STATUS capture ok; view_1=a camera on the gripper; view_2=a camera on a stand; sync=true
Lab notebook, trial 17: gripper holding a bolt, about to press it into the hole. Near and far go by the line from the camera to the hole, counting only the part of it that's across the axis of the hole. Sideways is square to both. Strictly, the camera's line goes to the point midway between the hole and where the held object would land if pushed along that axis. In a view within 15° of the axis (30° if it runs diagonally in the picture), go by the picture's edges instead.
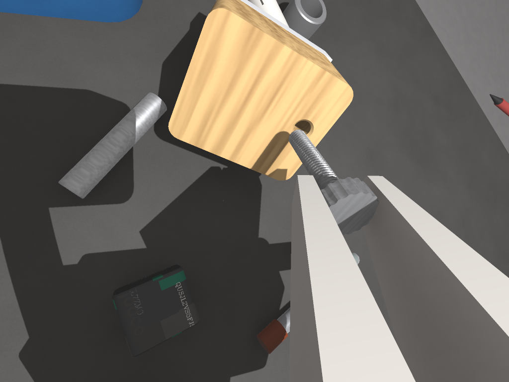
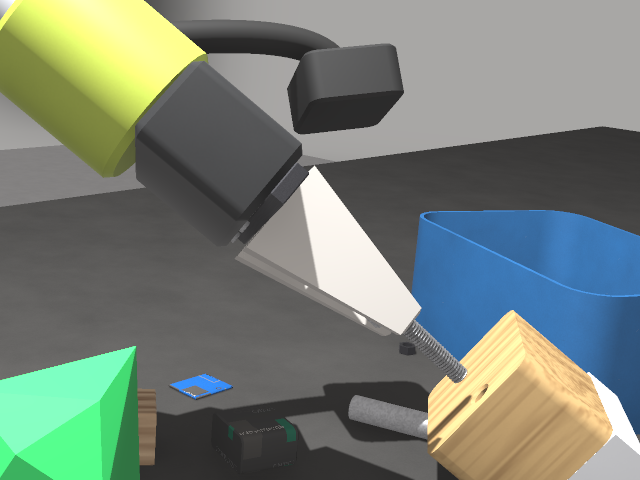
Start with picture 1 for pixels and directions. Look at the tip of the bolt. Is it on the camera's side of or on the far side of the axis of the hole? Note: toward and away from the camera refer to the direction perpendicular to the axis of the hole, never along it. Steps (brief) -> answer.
Picture 1: tip at (296, 137), hole at (302, 129)
Picture 2: tip at (460, 376), hole at (479, 393)
Let g be the gap along the axis, d the offset away from picture 1's camera, and s the offset to the right in picture 1
s ≈ -3.5 mm
In picture 1 it looks 2.1 mm out along the axis: 0.51 g + 0.86 d + 0.02 s = 2.1
In picture 2 it looks 10.3 mm out along the axis: 0.96 g - 0.16 d - 0.24 s = 10.3
Solving: g = 9.4 mm, d = -3.0 mm
Answer: Camera's side
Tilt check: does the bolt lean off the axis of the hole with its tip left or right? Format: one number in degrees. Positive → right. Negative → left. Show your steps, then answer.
Tip at (296, 137)
30 mm back along its center line: (324, 177)
If it were straight, that would be at (309, 179)
The difference has a component of 14.9 px right
At about 2.84 px/mm, that's 14.9 / 2.84 = 5.2 mm
Its back end leans asin(5.2 / 30) = 10° that way, so its tip points left
Answer: -10
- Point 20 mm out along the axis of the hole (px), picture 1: (310, 153)
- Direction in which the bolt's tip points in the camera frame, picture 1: [-0.21, -0.64, 0.74]
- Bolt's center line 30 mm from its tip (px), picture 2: (411, 329)
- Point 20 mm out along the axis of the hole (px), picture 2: (442, 362)
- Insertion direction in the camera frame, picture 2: [0.76, 0.65, 0.07]
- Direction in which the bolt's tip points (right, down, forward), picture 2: [0.70, 0.67, 0.24]
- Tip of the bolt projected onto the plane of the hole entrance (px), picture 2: (477, 390)
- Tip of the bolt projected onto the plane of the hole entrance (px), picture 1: (293, 126)
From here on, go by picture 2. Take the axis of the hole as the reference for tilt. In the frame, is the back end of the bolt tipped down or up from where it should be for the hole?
up
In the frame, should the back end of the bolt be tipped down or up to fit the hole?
down
